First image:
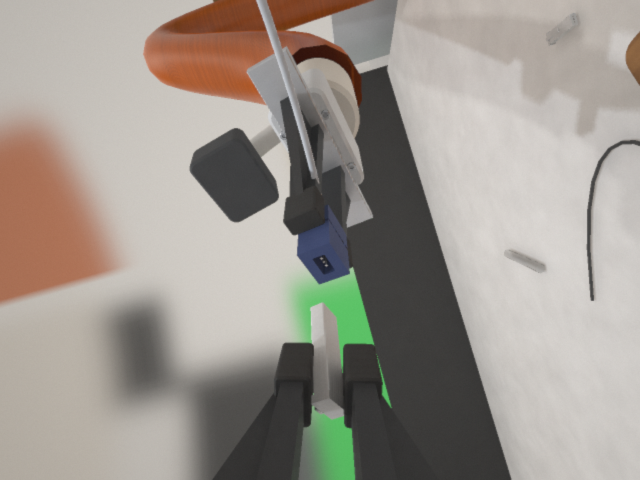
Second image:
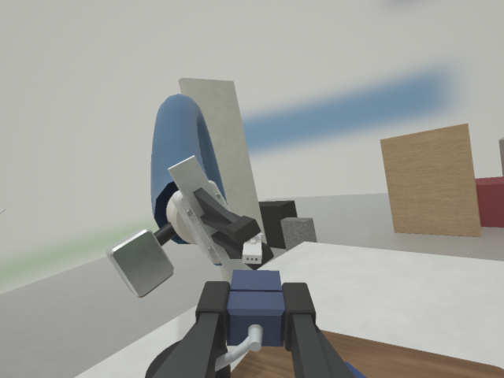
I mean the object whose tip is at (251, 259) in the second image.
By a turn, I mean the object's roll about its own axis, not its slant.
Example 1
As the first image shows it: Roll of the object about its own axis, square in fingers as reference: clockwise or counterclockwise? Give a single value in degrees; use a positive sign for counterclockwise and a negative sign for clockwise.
29

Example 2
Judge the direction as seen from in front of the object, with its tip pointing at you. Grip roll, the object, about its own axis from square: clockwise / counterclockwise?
Clockwise
